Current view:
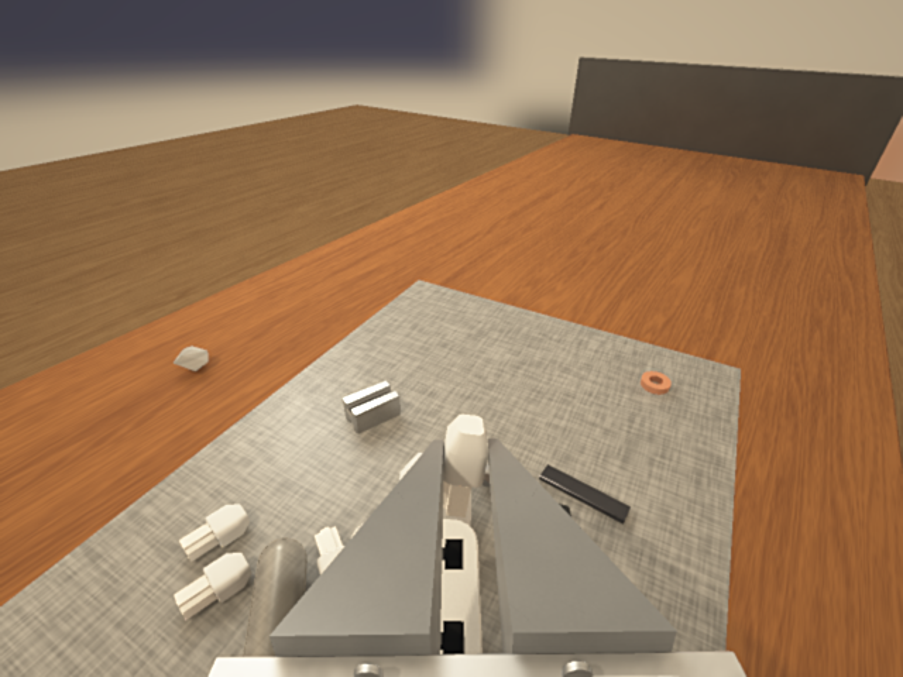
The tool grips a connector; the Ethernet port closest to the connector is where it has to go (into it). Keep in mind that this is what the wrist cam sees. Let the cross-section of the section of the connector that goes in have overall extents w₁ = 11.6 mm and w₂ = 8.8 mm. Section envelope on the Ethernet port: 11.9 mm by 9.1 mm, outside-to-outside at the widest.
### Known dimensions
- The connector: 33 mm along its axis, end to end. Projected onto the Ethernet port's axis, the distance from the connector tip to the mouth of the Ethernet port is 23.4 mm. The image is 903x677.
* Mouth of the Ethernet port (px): (454, 553)
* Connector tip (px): (455, 504)
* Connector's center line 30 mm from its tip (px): (469, 432)
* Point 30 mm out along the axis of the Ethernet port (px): (455, 504)
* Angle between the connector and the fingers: 91.6°
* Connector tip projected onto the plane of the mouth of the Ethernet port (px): (454, 542)
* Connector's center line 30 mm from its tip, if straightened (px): (456, 445)
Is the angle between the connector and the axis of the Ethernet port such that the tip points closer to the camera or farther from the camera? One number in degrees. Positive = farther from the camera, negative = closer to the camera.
-12.6
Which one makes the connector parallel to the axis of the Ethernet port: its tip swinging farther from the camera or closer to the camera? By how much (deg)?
Farther, 12.6°
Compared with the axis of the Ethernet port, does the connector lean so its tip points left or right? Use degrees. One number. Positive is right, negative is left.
-7.5
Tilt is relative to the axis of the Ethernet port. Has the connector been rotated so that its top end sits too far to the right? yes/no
yes
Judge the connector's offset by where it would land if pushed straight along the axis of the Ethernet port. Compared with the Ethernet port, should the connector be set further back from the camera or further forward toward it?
Further forward
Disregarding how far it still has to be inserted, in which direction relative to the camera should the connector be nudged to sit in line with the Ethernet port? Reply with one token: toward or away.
toward
